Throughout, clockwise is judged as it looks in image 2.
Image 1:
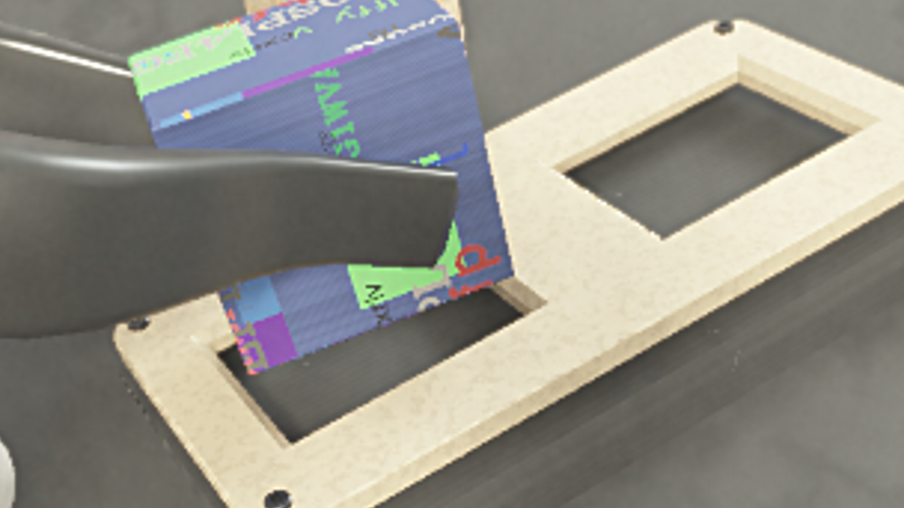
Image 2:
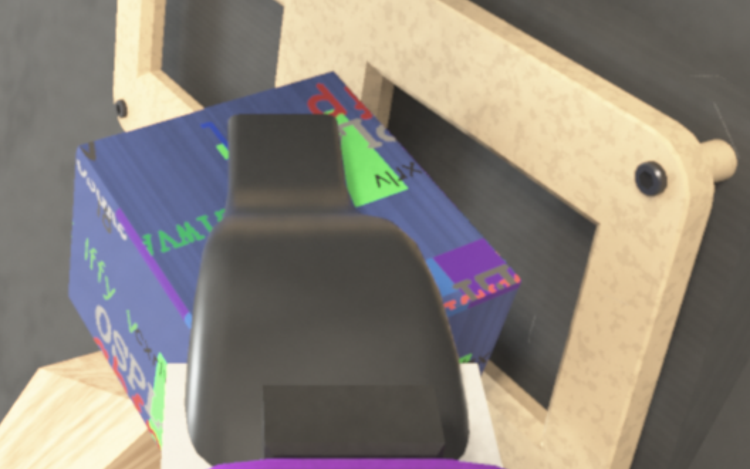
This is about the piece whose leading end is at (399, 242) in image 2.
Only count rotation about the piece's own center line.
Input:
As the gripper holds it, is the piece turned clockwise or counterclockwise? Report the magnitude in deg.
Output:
Clockwise, 13.3°

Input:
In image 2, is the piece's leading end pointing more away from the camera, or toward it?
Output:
Away
